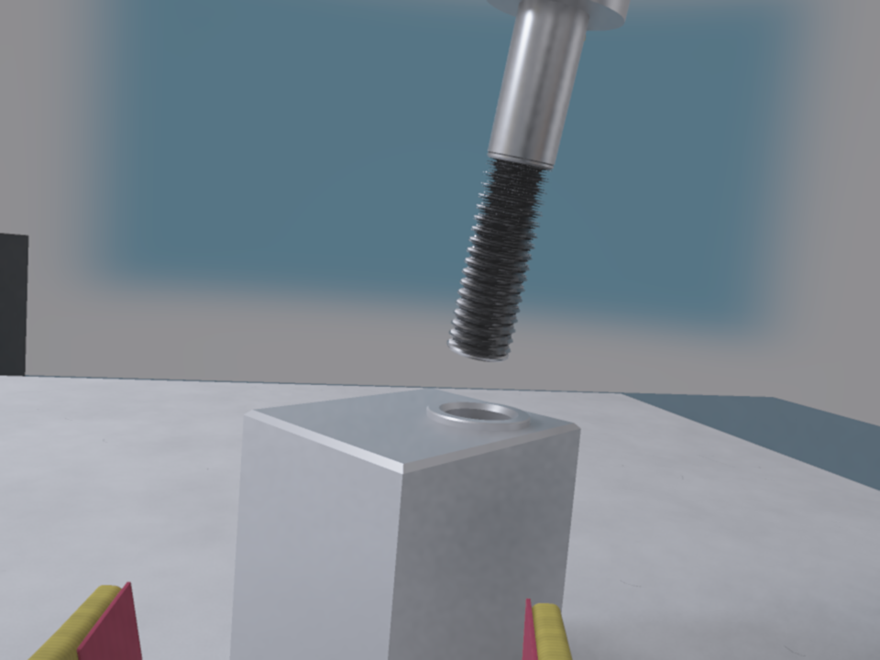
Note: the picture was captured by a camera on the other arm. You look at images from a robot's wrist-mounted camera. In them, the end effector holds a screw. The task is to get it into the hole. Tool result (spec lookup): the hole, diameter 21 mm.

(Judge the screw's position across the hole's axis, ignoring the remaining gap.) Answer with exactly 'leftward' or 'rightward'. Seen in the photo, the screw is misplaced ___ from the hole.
leftward

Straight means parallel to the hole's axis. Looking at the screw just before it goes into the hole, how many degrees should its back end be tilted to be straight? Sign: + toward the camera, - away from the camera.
-9°

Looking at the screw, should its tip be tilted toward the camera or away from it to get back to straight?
toward

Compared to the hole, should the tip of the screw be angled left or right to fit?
Right.

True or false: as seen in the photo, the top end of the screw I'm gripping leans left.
False
